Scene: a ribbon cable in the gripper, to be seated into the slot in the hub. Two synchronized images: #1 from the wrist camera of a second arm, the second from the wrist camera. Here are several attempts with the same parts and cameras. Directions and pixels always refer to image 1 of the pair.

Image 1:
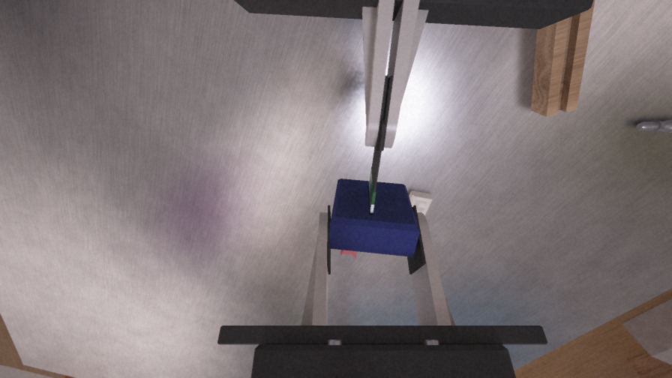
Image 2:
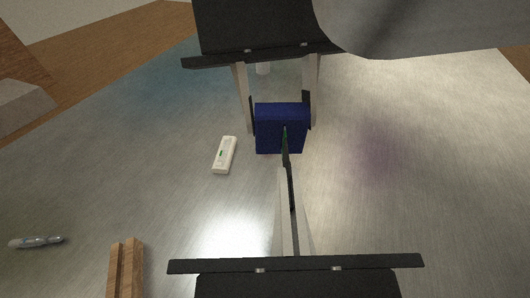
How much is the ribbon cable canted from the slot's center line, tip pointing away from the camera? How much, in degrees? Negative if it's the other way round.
0.0

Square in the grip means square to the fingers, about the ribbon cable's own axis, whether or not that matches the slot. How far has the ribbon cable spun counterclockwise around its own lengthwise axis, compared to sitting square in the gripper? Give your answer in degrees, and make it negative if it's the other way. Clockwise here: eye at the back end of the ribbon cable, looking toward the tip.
0.0

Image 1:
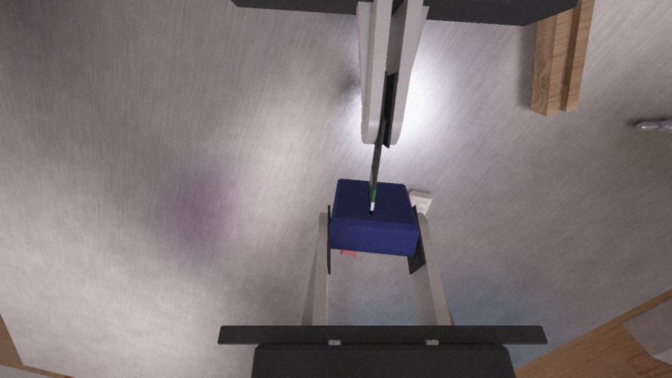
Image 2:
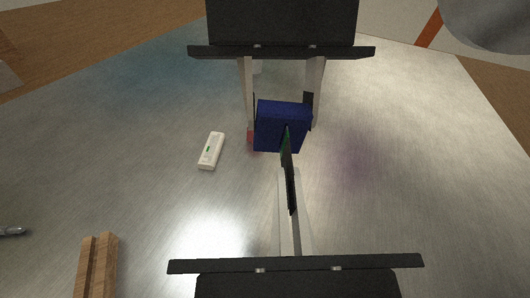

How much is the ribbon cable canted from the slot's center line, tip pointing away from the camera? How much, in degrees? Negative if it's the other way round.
0.0

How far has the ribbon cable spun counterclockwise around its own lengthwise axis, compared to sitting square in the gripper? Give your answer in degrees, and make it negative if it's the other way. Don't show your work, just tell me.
-6.6

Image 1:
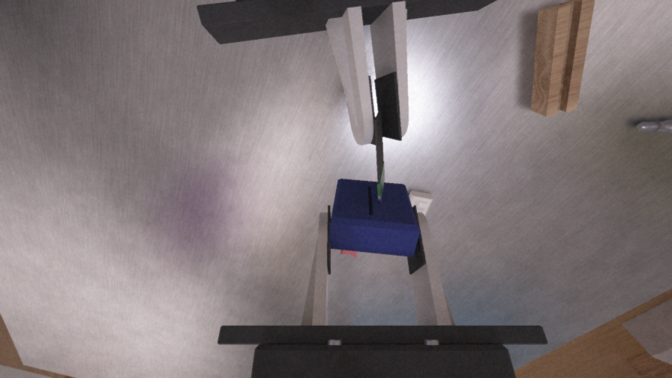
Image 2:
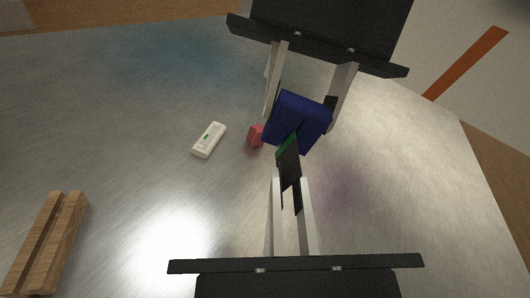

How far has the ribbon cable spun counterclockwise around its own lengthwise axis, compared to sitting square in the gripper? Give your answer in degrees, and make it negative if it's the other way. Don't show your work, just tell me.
-26.7

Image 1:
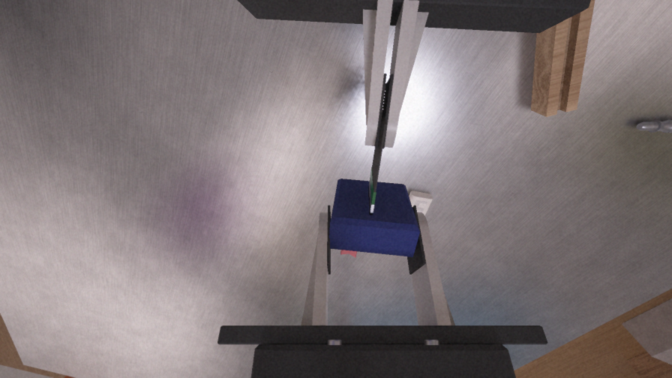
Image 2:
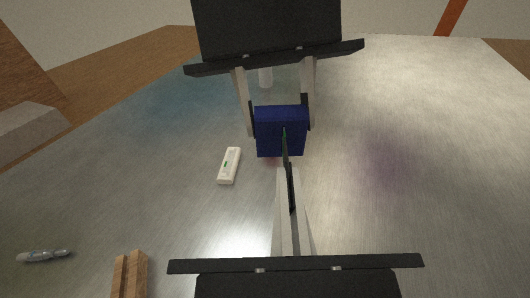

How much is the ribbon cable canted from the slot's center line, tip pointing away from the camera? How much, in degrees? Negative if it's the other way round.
0.0

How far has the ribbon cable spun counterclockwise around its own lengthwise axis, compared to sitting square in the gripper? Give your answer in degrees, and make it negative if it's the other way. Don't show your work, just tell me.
2.2

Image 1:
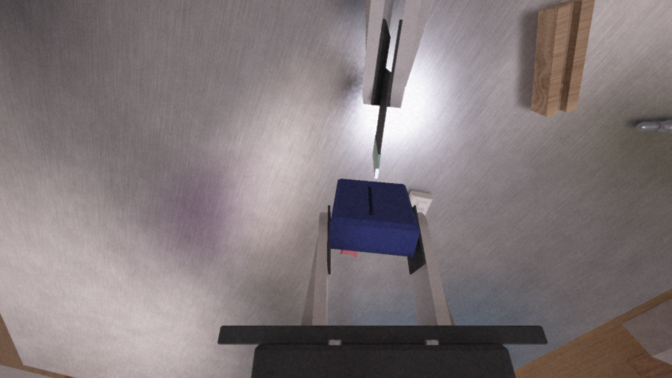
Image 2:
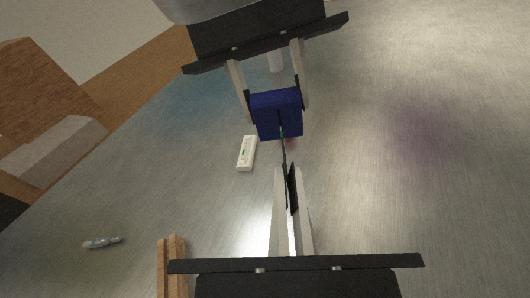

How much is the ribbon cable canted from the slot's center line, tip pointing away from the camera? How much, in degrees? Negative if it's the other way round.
-0.3

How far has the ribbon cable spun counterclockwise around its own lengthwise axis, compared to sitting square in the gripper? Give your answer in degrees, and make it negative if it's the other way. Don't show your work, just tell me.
11.4

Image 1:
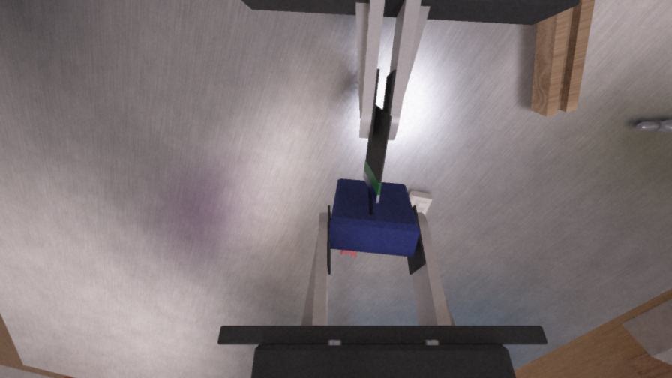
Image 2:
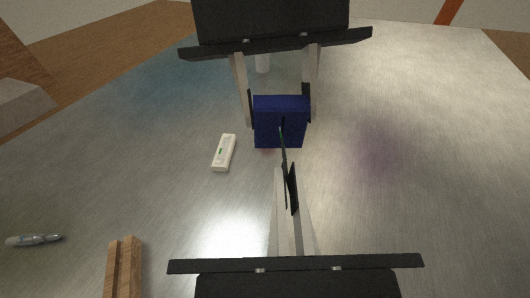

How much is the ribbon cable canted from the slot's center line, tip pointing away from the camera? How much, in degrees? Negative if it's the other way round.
0.0

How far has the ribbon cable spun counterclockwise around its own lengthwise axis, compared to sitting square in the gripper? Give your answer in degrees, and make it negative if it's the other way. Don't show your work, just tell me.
13.1
